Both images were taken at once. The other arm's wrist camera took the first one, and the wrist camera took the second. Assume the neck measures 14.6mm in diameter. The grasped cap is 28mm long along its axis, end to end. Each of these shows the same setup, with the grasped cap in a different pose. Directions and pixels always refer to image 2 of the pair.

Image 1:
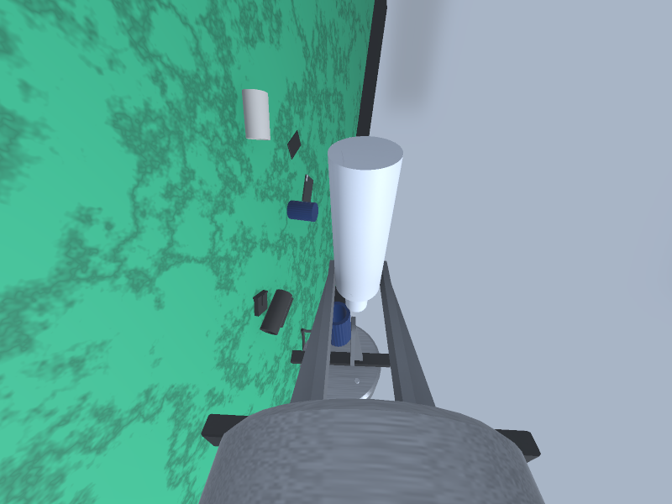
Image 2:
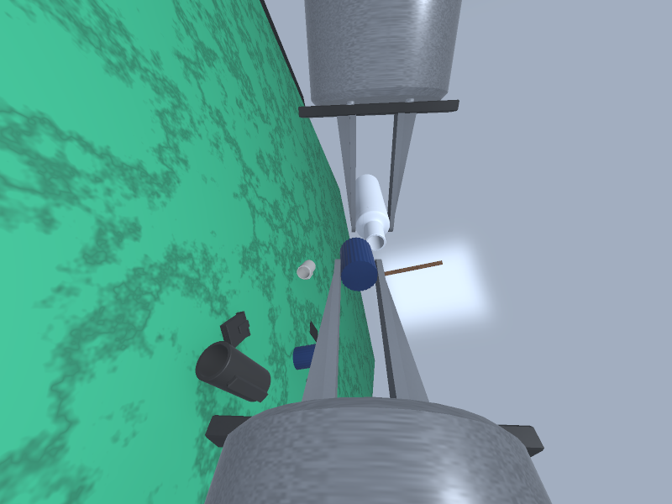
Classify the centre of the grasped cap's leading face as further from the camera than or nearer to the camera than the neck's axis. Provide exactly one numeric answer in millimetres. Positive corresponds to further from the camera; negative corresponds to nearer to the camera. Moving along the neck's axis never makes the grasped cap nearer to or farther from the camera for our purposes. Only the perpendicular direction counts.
-3.4
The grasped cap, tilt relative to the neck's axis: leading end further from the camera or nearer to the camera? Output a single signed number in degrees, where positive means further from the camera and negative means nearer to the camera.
7
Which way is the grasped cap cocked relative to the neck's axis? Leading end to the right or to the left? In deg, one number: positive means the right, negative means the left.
-4
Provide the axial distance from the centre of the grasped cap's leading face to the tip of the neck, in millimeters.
12.0

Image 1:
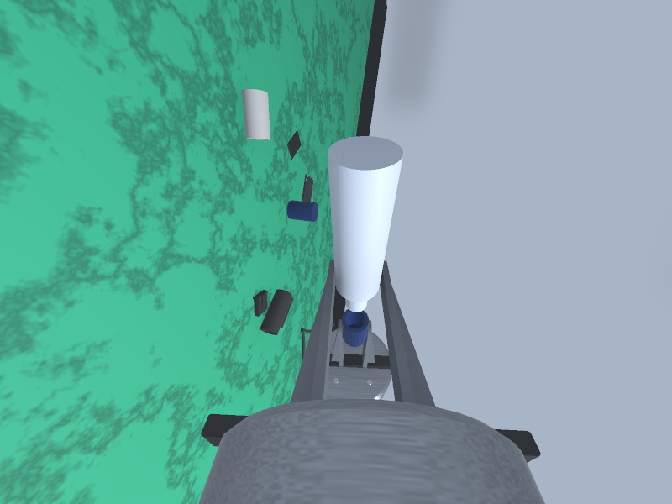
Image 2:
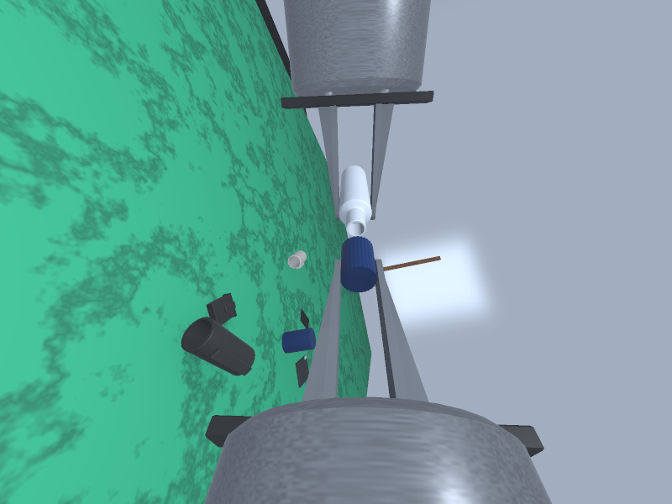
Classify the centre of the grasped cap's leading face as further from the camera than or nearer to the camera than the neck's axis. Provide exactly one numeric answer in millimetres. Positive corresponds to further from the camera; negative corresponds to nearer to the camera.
0.0
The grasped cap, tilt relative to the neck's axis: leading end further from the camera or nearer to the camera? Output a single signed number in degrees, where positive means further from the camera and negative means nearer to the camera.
0
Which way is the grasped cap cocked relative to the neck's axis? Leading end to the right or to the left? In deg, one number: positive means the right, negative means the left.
0
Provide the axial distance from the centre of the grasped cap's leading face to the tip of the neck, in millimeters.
24.3

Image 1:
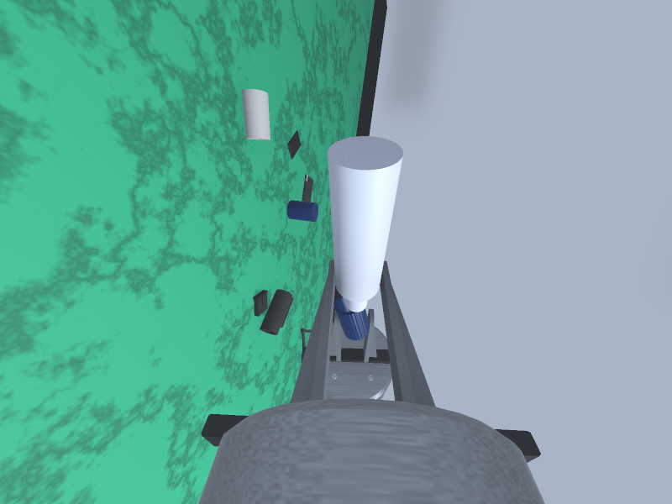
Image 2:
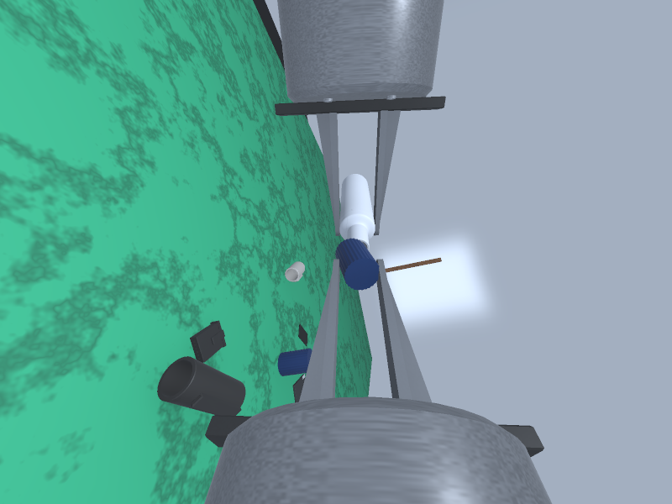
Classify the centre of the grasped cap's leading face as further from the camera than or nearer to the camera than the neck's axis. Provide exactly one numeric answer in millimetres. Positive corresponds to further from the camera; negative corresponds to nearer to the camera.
1.0
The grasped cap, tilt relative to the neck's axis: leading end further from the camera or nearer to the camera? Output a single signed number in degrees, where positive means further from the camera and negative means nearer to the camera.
12
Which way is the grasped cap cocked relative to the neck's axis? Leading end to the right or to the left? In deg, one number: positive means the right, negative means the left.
-13
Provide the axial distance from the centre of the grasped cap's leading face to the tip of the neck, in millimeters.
3.2
